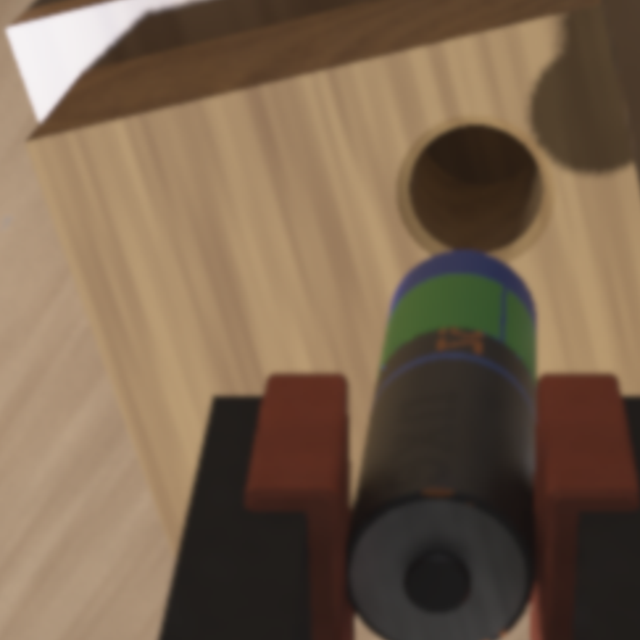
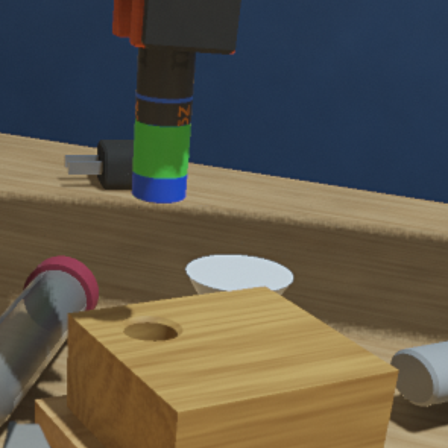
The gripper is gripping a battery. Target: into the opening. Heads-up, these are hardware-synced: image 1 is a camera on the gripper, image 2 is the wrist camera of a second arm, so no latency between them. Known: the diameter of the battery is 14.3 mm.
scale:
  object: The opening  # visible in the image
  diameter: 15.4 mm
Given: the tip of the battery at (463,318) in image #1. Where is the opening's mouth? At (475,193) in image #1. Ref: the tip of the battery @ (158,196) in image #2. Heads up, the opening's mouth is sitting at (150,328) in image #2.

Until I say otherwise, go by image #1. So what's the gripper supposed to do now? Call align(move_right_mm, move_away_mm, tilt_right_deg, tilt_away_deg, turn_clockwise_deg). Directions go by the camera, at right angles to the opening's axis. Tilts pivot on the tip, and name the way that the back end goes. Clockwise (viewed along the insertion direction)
align(0.0, -0.1, 0, 0, 0)
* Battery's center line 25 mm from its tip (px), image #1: (452,430)
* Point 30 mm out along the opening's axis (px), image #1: (466,290)
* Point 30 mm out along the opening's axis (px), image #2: (156,223)
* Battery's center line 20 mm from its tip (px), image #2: (163,117)
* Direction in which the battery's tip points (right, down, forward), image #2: [-0.05, 0.85, 0.52]
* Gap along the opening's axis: 37.2 mm
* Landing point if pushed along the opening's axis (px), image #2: (151,328)
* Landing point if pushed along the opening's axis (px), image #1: (475,194)
